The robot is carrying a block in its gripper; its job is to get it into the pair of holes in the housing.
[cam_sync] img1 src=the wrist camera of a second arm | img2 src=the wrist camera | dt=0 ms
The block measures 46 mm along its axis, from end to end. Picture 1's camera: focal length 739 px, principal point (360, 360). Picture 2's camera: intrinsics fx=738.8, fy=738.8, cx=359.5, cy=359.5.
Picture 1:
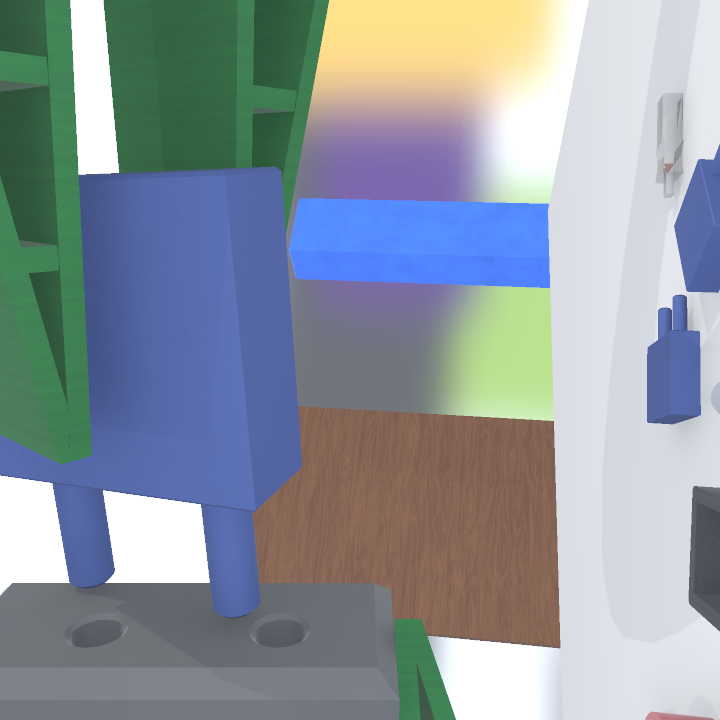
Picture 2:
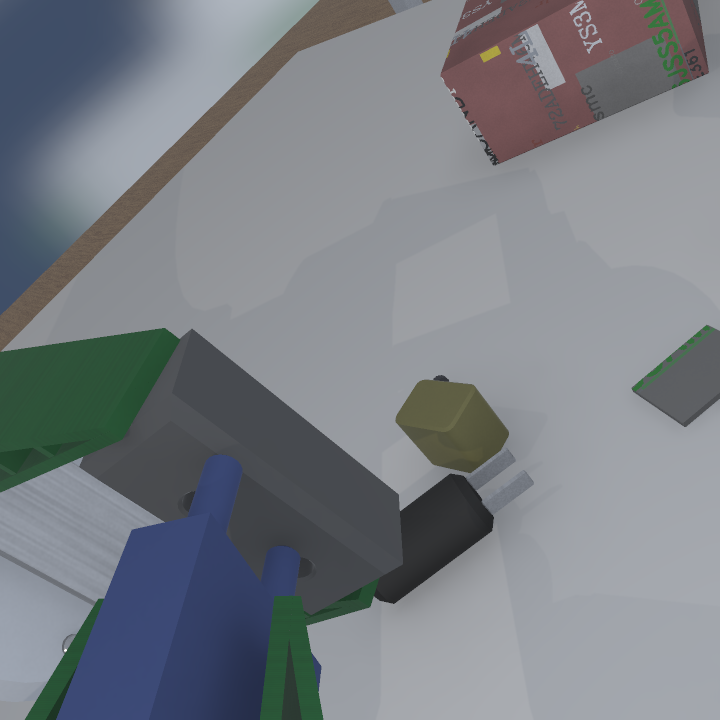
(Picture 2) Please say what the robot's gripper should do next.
Tilt the block's rear end 4° right, pivoting on its tip. Turn it 21° counterclockwise, as seen from its rear end. Shift the block 7.3 mm farther from the camera. Then guide it straight in.
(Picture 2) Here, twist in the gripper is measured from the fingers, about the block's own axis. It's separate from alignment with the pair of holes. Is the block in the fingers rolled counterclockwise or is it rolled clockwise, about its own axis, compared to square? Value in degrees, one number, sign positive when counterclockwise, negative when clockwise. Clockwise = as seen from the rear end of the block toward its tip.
19
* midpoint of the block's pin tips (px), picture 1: (162, 592)
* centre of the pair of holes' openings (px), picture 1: (188, 629)
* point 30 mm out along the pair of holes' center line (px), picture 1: (173, 352)
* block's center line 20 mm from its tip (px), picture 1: (139, 427)
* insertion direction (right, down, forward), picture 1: [0.00, 0.98, 0.22]
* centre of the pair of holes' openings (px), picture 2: (250, 539)
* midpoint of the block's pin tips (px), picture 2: (255, 511)
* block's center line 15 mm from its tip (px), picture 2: (234, 602)
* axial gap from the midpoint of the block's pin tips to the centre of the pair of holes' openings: 0.9 mm
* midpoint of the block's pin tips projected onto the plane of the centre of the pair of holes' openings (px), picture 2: (256, 506)
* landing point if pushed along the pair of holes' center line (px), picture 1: (162, 599)
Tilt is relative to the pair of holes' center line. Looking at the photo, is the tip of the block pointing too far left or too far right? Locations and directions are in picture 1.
It's pointing too far right.
